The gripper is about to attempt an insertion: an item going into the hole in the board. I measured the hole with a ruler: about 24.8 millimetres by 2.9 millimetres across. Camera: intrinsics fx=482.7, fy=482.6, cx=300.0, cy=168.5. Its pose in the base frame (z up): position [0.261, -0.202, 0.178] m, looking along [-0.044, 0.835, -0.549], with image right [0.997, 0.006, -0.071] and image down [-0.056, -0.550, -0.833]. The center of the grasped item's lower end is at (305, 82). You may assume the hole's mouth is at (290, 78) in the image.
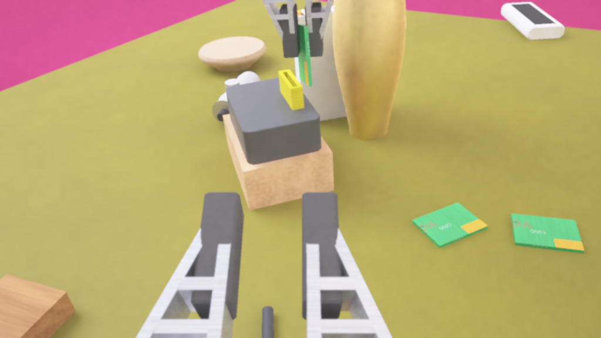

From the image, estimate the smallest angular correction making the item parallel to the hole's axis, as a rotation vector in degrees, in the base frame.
[13, 1, 0]

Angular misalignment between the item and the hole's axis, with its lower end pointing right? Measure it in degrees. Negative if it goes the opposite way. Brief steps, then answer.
Lower end at (305, 82)
30 mm back along its center line: (301, 28)
If it were straight, that would be at (302, 30)
The difference has a component of 0.4 px left
At about 1.84 px/mm, that's 0.4 / 1.84 = 0.2 mm
Its top leans asin(0.2 / 30) = 0° that way
Answer: 0

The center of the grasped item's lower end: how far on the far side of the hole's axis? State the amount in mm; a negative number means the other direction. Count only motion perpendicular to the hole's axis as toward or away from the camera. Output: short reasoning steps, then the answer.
Lower end at (305, 82), hole at (290, 78)
Gap along the axis ≈ 3.8 mm
Pushed straight in, it lands at (306, 88)
Its miss has a component of 11.4 px to the near side
Scale that way ≈ 0.68 px/mm
Offset = 11.4 / 0.68 = 16.8 mm
Answer: -16.8

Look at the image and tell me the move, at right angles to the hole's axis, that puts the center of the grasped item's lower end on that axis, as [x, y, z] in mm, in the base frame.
[-9.8, 16.4, 0.0]

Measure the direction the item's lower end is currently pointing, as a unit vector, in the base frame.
[0.02, -0.22, -0.98]

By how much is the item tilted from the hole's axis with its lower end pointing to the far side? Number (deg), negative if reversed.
-13

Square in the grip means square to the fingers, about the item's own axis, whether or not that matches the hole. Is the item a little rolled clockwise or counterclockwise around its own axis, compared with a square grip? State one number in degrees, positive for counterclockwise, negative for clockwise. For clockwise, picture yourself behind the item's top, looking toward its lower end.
+18

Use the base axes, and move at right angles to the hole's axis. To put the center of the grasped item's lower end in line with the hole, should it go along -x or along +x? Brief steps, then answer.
Move right ≈ -9.1 mm, along [1.00, 0.04, 0.00]
Move to the far side ≈ 16.8 mm, along [-0.04, 1.00, 0.00]
x: -9.1 × 1.0 + 16.8 × -0.04 = -9.8 mm
Answer: -x

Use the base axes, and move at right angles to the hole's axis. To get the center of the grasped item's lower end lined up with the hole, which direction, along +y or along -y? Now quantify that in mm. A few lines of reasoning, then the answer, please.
Move right ≈ -9.1 mm, along [1.00, 0.04, 0.00]
Move to the far side ≈ 16.8 mm, along [-0.04, 1.00, 0.00]
y: -9.1 × 0.04 + 16.8 × 1.0 = 16.4 mm
Answer: +y, 16.4 mm

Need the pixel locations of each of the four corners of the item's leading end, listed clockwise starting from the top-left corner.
(299, 79), (303, 79), (312, 86), (308, 86)

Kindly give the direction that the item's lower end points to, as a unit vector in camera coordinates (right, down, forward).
[0.08, 0.93, 0.35]
